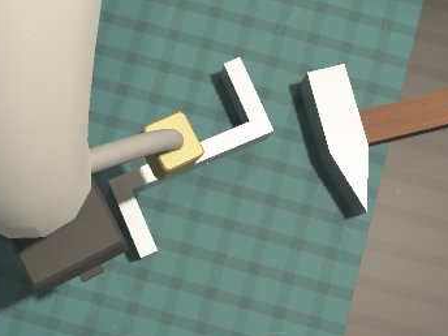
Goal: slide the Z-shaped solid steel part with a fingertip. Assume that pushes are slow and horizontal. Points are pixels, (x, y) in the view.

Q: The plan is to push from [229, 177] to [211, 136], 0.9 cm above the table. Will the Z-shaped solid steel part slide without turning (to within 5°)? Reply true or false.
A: false
